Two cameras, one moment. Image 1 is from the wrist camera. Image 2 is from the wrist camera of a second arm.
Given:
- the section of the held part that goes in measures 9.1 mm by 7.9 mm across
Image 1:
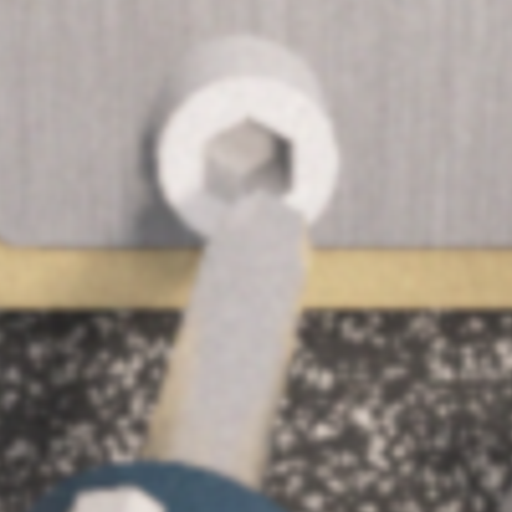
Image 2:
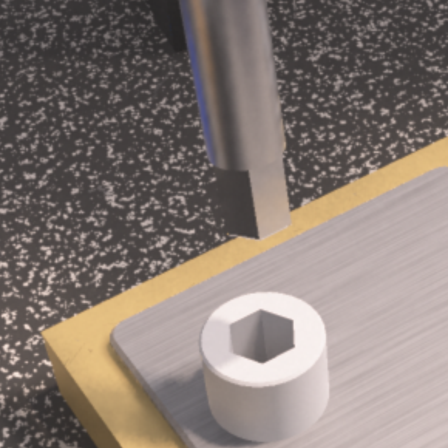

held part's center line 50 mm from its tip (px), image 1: (199, 480)
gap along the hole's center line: 20 mm
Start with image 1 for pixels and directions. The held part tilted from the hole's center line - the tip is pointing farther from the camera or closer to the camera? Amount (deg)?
farther, 3 degrees
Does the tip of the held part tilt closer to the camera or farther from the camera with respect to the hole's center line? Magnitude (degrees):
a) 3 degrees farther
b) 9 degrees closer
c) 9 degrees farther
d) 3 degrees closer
a
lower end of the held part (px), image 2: (257, 222)
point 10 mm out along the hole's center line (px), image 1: (254, 207)
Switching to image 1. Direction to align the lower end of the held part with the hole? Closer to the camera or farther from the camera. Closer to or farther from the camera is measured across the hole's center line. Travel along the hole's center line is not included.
farther
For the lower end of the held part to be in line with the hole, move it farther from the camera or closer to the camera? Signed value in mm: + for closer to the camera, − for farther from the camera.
-1
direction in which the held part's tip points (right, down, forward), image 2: [0.13, 0.72, 0.68]
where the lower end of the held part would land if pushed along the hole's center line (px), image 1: (251, 154)
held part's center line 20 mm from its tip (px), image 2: (233, 69)
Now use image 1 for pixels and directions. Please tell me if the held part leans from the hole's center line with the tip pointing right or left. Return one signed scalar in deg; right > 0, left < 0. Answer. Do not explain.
8
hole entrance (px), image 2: (261, 336)
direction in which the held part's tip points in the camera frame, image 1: [0.00, -0.54, 0.84]
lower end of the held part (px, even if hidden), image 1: (264, 236)
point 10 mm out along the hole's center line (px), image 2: (255, 282)
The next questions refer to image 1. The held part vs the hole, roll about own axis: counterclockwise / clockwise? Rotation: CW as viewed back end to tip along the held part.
counterclockwise
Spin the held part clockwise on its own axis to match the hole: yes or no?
yes
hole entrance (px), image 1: (248, 166)
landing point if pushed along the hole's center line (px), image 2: (270, 333)
